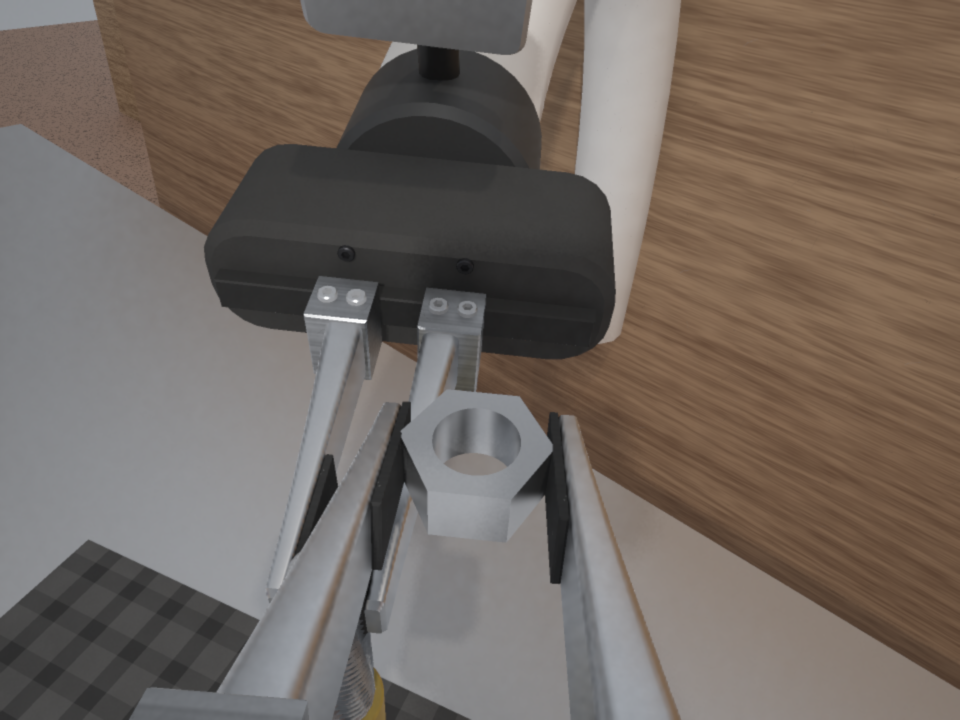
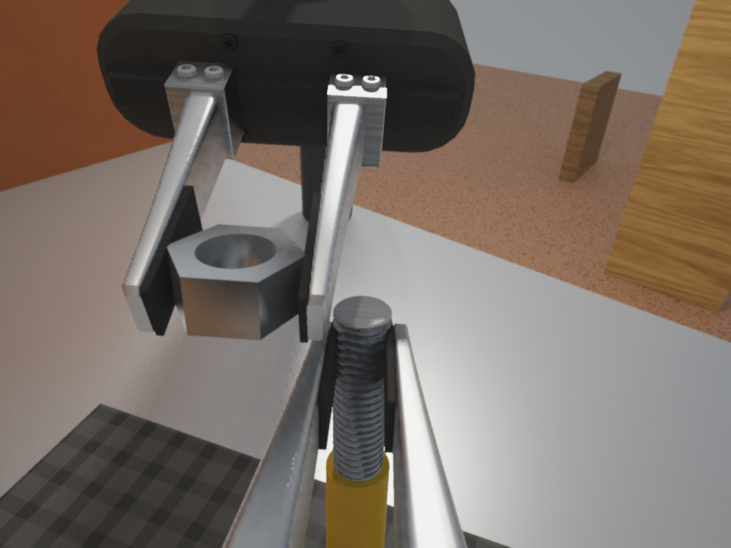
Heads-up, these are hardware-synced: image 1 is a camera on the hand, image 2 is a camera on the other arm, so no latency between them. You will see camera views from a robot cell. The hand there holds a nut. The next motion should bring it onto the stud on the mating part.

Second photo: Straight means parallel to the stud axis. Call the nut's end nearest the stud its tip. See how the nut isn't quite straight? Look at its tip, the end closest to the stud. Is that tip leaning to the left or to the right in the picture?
Left
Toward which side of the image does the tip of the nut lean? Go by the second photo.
Left
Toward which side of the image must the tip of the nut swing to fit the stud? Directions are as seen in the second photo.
Right
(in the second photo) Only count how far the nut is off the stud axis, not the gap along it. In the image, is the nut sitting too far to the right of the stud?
No
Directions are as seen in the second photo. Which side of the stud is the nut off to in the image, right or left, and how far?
Left, 29.2 mm
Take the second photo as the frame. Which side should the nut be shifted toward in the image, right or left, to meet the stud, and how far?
Right, 29.2 mm
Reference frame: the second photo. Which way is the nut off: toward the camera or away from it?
Toward the camera, 13.2 mm.
